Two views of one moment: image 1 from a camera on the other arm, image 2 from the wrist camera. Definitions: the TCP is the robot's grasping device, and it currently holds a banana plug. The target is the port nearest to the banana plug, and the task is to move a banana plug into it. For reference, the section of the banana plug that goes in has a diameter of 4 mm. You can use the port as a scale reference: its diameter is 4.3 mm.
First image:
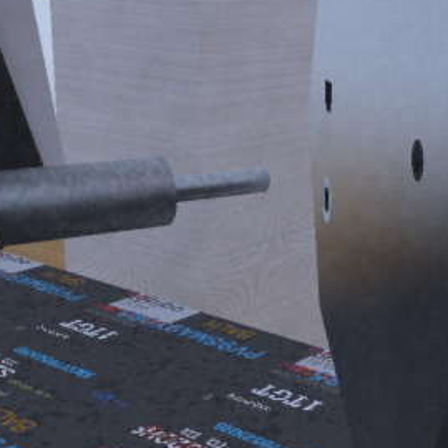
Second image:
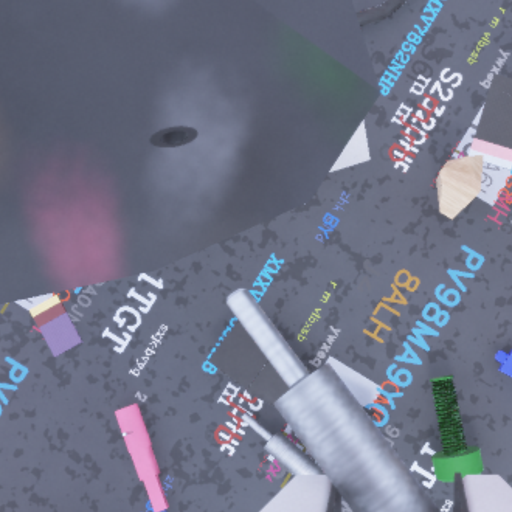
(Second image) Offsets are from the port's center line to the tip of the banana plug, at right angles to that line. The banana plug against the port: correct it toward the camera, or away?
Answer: toward the camera
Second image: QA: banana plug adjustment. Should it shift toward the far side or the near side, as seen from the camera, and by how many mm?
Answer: Near side, 2 mm
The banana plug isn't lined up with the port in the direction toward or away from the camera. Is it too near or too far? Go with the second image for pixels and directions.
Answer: Too far
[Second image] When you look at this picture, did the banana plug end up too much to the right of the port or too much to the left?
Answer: right
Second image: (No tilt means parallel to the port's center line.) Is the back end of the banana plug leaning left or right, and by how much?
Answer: Right, 19°
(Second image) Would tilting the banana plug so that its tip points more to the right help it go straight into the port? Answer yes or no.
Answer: yes
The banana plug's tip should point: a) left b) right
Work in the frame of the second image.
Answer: b
